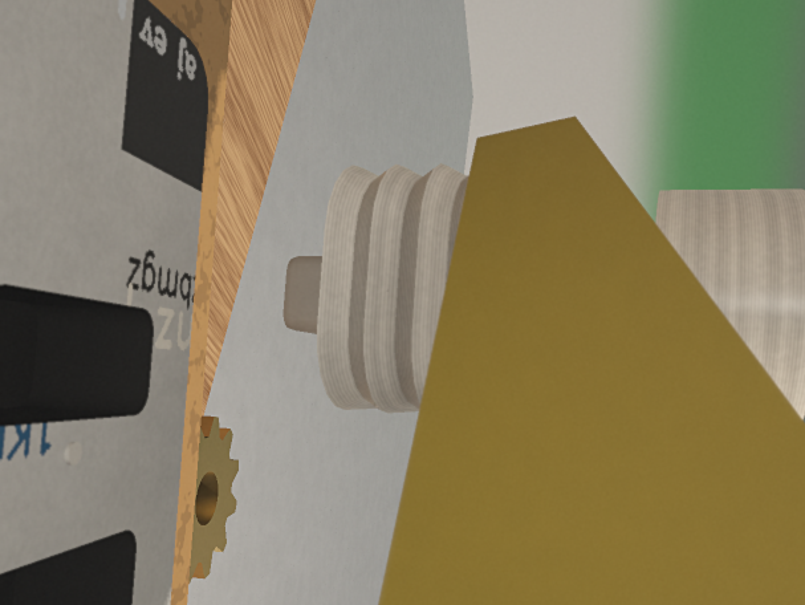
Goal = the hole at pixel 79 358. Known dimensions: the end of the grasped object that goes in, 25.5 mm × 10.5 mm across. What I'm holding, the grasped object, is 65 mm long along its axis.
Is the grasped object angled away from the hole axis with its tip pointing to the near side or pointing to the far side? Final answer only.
Far side
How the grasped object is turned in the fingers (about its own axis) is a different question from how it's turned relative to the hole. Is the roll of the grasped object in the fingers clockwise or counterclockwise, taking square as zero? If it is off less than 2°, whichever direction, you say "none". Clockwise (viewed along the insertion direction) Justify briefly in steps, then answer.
Across its tip, its midline runs from [319, 333] to [323, 268]
Square in the fingers, that would run from [312, 328] to [330, 274]
So it's rolled about 29° counterclockwise
=> Counterclockwise
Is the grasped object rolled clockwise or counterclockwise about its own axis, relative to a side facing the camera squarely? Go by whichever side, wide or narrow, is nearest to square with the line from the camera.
Clockwise
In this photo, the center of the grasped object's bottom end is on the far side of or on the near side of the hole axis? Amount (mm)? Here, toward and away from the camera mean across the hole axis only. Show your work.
Tip at [321, 301], hole at [79, 358]
Gap along the axis ≈ 5.5 mm
Pushed straight in, it lands at [286, 299]
Its miss has a component of 188.7 px to the far side
Scale that way ≈ 3.5 px/mm
Offset = 188.7 / 3.5 = 53.9 mm
=> 53.9 mm to the far side
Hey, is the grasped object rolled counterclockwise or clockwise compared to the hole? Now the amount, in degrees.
1° clockwise
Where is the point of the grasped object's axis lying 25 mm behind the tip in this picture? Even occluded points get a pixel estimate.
[481, 306]
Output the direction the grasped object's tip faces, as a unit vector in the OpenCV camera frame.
[-0.95, -0.04, 0.30]
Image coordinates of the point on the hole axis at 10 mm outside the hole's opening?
[186, 364]
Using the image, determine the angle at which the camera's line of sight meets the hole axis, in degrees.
58
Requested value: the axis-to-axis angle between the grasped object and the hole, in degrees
8
